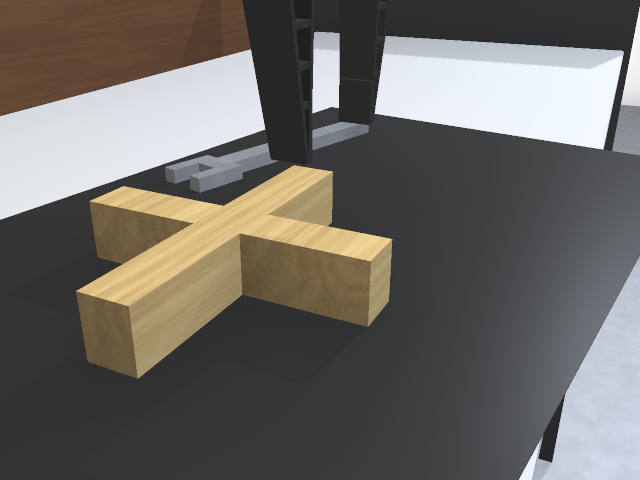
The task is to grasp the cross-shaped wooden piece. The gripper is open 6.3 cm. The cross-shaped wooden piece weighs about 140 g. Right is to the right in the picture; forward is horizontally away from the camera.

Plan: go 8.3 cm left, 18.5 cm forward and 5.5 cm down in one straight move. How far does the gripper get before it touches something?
All the way
